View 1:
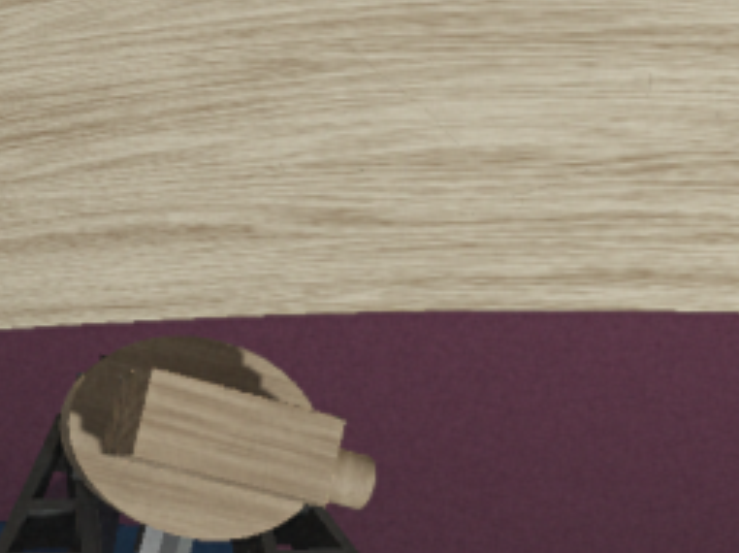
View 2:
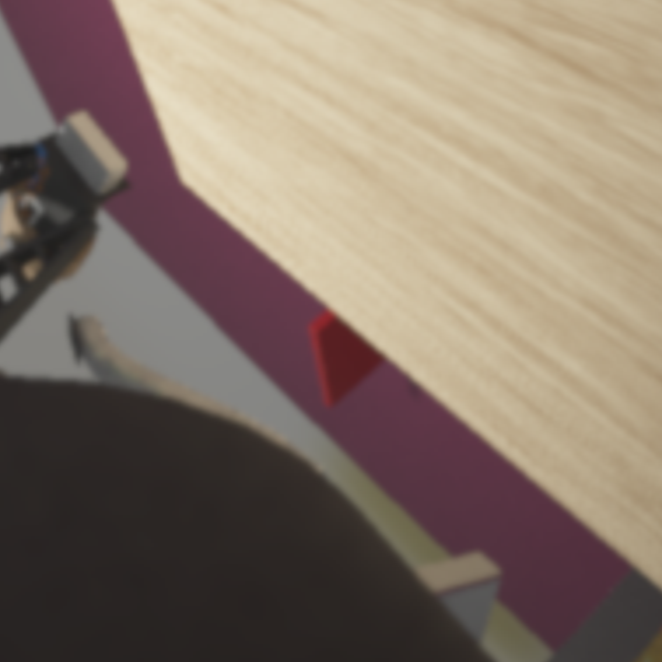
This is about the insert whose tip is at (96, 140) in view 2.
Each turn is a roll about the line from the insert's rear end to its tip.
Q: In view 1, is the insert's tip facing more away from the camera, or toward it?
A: Away
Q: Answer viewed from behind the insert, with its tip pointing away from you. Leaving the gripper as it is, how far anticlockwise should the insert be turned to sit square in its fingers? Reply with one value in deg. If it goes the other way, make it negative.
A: 13
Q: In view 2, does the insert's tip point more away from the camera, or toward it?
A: Toward
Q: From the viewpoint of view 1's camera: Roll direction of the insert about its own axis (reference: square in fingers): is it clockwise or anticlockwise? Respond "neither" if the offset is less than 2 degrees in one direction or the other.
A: Clockwise
